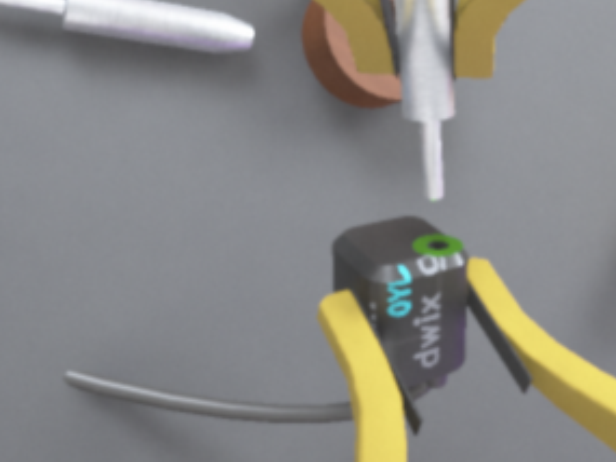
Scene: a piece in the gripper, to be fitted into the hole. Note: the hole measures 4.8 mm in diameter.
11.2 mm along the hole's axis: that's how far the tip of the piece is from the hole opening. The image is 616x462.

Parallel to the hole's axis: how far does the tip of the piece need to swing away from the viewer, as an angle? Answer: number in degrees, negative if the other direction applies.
0
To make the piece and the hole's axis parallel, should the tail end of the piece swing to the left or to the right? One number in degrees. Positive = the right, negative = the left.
4
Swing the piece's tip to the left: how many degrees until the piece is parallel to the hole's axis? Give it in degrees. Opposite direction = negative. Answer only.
4
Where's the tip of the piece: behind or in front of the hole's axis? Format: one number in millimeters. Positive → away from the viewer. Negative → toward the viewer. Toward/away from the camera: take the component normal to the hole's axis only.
-1.0
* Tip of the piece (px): (433, 198)
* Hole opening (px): (438, 245)
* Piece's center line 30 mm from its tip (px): (425, 54)
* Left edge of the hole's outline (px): (426, 245)
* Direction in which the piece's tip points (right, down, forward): [0.03, 0.94, 0.33]
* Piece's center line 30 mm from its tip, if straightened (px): (436, 54)
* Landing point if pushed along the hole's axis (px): (432, 247)
